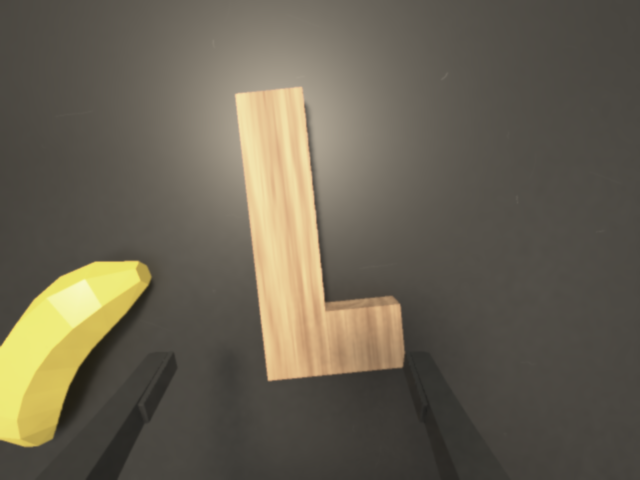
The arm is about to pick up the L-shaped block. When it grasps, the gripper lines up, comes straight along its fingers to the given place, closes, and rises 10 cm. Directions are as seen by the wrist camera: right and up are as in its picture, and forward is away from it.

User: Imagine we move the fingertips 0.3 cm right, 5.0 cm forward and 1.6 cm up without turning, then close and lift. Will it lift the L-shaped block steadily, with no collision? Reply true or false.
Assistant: false

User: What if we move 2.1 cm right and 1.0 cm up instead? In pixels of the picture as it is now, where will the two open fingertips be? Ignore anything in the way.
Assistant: [241, 328] and [468, 327]

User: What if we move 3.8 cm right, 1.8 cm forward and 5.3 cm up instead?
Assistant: [297, 201] and [492, 201]

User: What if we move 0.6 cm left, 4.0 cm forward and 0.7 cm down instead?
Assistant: [202, 342] and [368, 341]

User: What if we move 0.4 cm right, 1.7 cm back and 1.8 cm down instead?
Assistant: [165, 444] and [433, 444]

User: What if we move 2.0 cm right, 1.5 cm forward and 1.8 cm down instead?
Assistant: [248, 392] and [447, 392]

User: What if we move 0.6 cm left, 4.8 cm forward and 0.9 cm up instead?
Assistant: [208, 302] and [365, 302]

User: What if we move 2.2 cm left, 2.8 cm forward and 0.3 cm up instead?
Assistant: [151, 328] and [332, 328]

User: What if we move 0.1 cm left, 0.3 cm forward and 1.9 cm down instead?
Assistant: [178, 412] and [399, 411]
